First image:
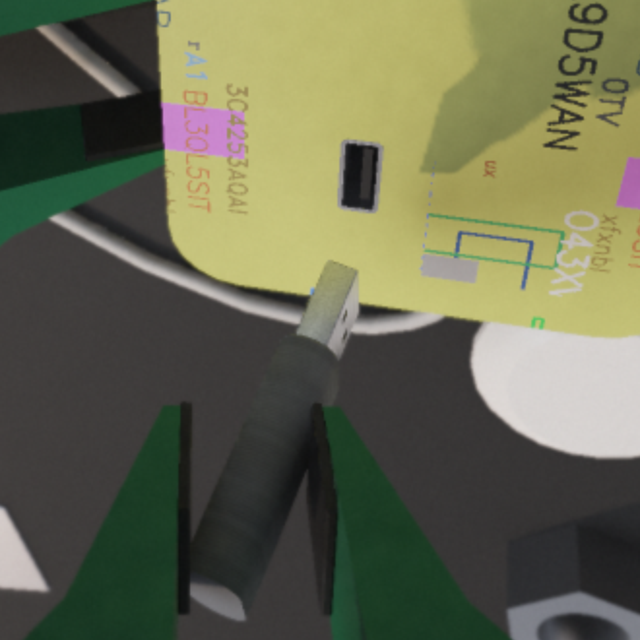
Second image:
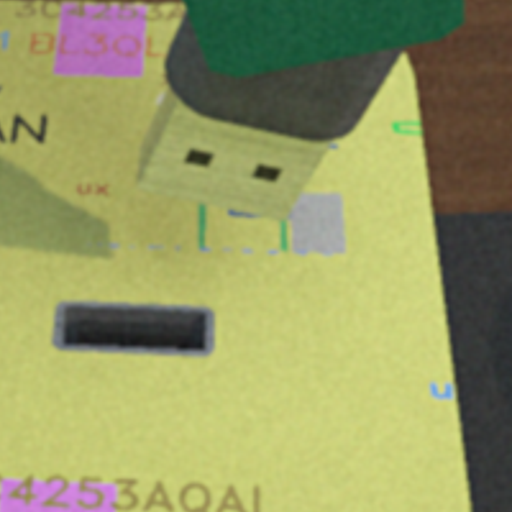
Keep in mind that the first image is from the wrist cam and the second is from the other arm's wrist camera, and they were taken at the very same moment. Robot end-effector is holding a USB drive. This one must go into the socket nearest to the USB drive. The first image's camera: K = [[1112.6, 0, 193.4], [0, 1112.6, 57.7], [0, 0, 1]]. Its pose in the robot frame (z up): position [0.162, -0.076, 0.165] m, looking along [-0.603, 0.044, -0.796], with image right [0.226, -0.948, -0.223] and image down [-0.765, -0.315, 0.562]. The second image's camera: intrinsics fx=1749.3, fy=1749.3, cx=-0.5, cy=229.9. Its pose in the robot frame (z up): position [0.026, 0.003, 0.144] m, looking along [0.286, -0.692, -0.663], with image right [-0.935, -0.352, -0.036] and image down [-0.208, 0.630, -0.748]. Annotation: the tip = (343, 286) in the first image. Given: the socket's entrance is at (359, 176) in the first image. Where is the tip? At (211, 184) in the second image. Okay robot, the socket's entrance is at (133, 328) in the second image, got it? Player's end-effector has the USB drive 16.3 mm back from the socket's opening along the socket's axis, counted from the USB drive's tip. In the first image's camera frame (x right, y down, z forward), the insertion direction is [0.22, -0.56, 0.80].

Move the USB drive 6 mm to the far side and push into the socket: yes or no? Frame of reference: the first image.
No. That move goes the wrong way. Swing the USB drive's rear end 12 degrees right and 16 degrees to the near side, pivoting on its tip. Move the USB drive 6 mm to the near side. Then push it straight in.

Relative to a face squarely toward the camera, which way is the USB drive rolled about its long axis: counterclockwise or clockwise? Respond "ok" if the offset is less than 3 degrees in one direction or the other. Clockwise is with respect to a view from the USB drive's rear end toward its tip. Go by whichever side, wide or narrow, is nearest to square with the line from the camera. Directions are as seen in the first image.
Counterclockwise
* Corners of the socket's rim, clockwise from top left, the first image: (345, 142), (379, 146), (373, 210), (341, 206)
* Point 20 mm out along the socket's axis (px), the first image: (343, 275)
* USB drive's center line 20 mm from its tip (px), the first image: (288, 416)
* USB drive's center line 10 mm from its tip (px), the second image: (252, 107)
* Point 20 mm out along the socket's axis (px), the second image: (137, 143)
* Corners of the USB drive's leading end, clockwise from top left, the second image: (139, 145), (286, 177), (284, 224), (135, 191)
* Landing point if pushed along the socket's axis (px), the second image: (203, 333)
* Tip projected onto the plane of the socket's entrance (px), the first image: (356, 206)

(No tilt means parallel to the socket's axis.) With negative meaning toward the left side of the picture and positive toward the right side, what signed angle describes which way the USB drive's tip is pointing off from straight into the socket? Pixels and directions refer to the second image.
-15°

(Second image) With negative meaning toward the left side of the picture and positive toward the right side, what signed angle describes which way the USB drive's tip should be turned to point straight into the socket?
+15°
